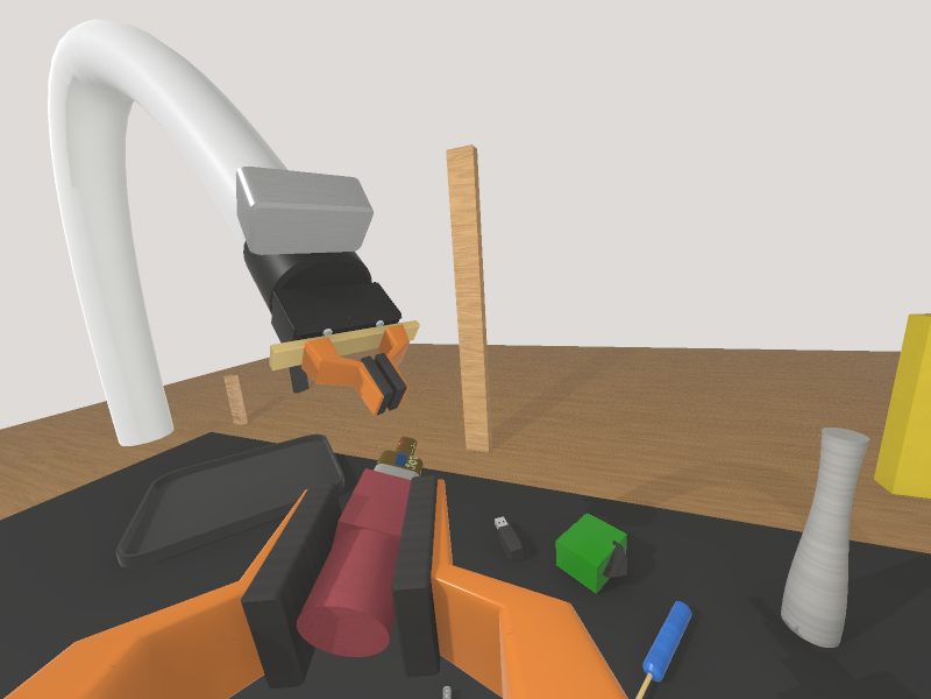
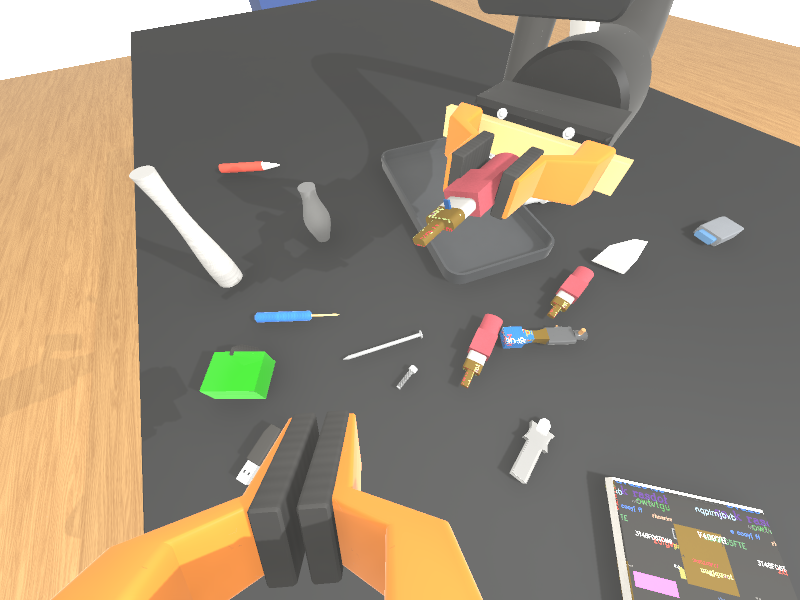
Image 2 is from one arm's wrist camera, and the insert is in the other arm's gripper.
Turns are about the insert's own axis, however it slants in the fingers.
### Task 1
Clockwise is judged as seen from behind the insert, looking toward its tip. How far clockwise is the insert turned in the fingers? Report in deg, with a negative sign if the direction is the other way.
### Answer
20
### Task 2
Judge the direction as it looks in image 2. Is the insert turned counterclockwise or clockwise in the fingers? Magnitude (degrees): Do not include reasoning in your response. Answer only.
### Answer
Counterclockwise, 20°
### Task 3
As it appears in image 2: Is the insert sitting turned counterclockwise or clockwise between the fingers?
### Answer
Counterclockwise
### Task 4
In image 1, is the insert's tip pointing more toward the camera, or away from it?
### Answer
Away
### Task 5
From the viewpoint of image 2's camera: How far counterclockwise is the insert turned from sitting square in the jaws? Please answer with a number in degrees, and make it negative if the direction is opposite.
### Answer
20
